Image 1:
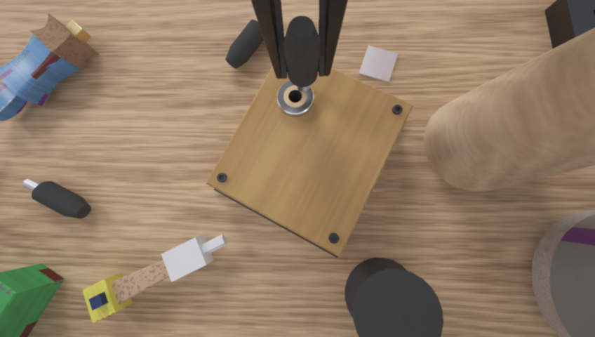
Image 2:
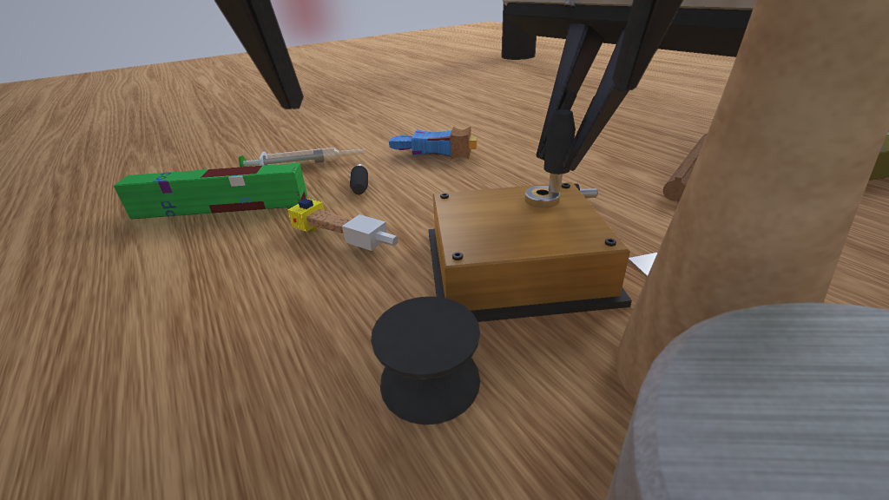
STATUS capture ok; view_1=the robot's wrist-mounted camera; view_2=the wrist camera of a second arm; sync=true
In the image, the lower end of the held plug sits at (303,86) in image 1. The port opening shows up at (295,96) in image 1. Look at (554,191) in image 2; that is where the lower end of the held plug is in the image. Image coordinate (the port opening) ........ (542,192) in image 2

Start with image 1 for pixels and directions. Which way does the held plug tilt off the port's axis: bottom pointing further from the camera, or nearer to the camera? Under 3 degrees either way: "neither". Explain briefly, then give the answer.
If it were straight, the held plug would be seen about 26° from end-on
It's seen about 26° from end-on
Its top leans 26 - 26 = 0°
So: neither

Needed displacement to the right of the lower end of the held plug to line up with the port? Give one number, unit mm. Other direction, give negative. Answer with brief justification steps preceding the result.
Bottom at (303,86), port at (295,96)
Gap along the axis ≈ 0.5 mm
Pushed straight in, it lands at (303,87)
Its miss has a component of 8.6 px to the right
Scale that way ≈ 2.38 px/mm
Offset = 8.6 / 2.38 = 3.6 mm
So: -3.6

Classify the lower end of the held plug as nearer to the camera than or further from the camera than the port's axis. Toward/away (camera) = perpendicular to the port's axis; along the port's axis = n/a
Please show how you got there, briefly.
Image 1: bottom at (303,86), port at (295,96)
Image 2: bottom at (554,191), port at (542,192)
Let g be the gap along the axis, d the offset away from image 1's camera, and s the offset to the right in image 1
s ≈ 3.6 mm
In image 1 it looks 3.5 mm out along the axis: 0.4 g + 0.91 d - 0.04 s = 3.5
In image 2 it looks 0.7 mm out along the axis: 0.9 g + 0.33 d - 0.28 s = 0.7
Solving: g = 0.5 mm, d = 3.8 mm
So: Further
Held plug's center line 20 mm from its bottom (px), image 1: (302,59)
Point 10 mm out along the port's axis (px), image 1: (293,85)
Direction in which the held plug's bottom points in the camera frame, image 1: [0.05, 0.16, 0.99]
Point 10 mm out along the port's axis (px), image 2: (544,172)
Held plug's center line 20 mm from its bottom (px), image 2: (559,149)
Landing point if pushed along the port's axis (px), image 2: (554,192)
